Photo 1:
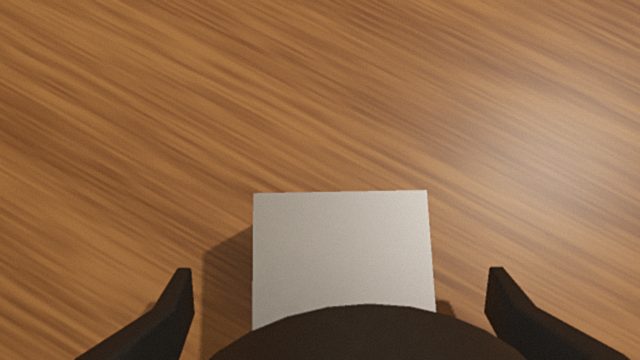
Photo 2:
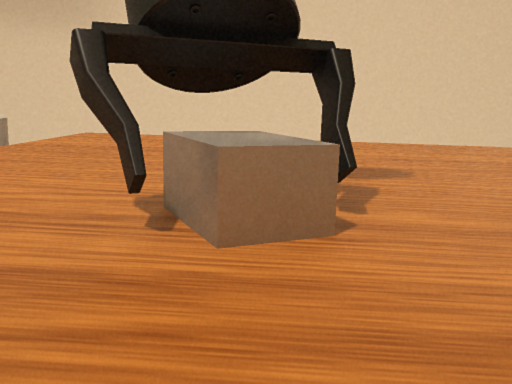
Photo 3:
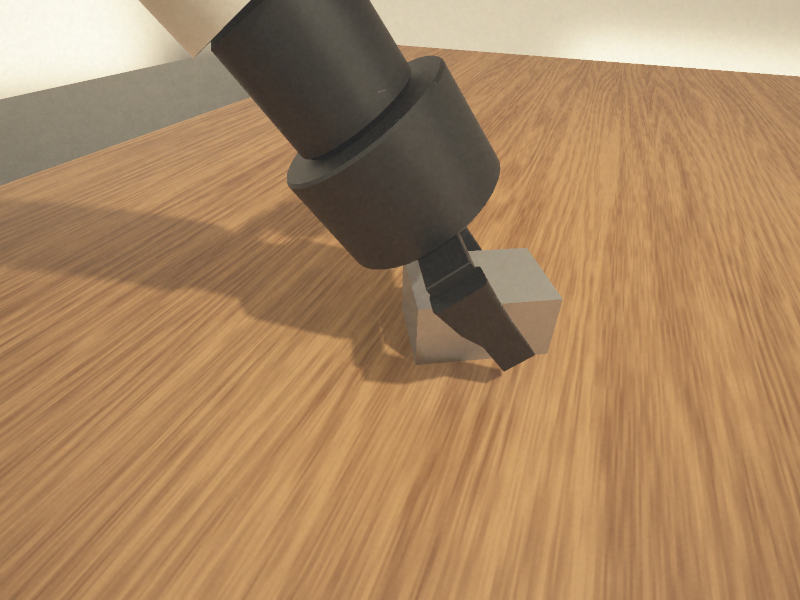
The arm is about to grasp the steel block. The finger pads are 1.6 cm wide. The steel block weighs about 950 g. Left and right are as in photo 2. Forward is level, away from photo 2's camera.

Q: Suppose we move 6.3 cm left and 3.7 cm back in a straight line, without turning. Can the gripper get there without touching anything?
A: No.
